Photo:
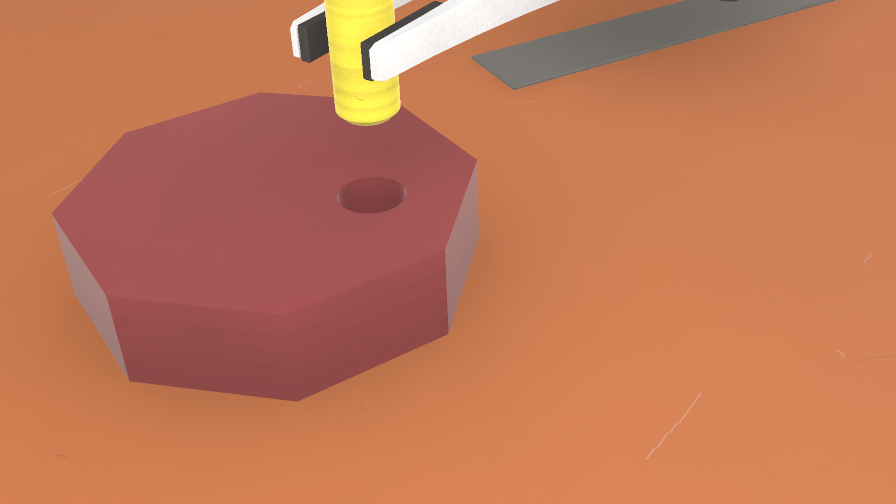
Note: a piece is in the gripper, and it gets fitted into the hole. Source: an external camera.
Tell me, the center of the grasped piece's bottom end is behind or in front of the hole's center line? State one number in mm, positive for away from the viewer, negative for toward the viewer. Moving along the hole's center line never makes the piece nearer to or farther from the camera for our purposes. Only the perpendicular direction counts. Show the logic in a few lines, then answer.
Lower end at (368,113), hole at (371,194)
Gap along the axis ≈ 9.1 mm
Pushed straight in, it lands at (371,150)
Its miss has a component of 43.9 px away from the viewer
Scale that way ≈ 2.4 px/mm
Offset = 43.9 / 2.4 = 18.3 mm
Answer: 18.3
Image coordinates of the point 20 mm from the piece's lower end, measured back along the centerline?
(361,27)
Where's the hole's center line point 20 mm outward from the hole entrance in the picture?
(364,108)
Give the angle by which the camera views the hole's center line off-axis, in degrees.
58°
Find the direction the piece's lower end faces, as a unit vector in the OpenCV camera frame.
[0.03, 0.81, 0.58]
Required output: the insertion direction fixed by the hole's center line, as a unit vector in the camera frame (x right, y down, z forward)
[0.03, 0.82, 0.58]
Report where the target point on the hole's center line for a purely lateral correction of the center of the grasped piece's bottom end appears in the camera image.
(368,156)
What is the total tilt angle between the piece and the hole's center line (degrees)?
0°
